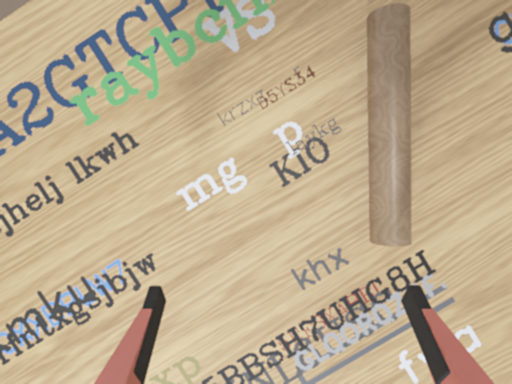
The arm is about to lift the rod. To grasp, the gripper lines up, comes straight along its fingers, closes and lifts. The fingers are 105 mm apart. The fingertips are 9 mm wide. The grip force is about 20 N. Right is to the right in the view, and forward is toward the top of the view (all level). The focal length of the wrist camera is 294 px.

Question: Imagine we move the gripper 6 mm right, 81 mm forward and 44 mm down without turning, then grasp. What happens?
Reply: A finger hits the rod on the way in.

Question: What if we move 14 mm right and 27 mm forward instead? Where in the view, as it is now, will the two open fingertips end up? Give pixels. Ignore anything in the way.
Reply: [195, 233] and [438, 232]

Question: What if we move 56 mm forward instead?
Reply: [162, 165] and [407, 163]

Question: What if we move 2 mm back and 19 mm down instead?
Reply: [176, 281] and [385, 281]

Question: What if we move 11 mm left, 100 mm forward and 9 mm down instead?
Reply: [143, 69] and [375, 67]

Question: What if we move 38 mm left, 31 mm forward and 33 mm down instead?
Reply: [114, 213] and [306, 211]

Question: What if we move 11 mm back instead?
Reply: [164, 317] and [403, 316]

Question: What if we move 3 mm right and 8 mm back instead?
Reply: [172, 310] and [411, 309]
